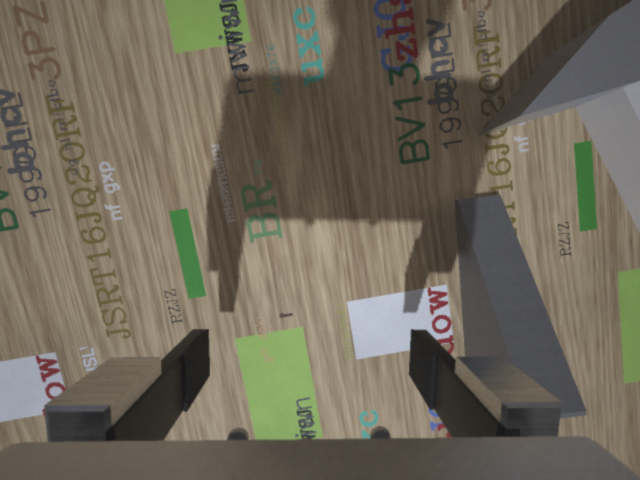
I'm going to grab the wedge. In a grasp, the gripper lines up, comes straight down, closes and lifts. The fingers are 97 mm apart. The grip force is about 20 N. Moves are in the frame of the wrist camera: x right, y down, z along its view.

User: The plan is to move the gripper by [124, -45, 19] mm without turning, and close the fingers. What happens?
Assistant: It's held firmly, and lifts cleanly.

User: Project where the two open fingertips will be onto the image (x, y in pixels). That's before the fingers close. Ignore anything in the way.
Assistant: [448, 256] and [618, 258]

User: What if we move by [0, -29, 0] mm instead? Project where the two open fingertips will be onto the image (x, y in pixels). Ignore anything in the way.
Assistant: [209, 292] and [409, 293]

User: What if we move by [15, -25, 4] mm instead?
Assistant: [242, 299] and [435, 300]

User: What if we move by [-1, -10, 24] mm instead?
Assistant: [225, 316] and [394, 316]

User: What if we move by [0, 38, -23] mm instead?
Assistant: [186, 471] and [427, 467]
